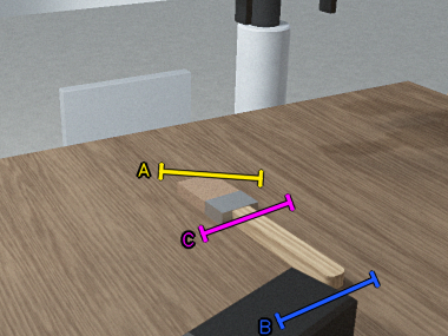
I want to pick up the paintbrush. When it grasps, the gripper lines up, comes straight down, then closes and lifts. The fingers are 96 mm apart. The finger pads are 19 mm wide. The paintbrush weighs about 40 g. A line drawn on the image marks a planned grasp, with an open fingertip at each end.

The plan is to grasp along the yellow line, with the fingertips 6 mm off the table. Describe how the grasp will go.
It slips out as the fingers close.
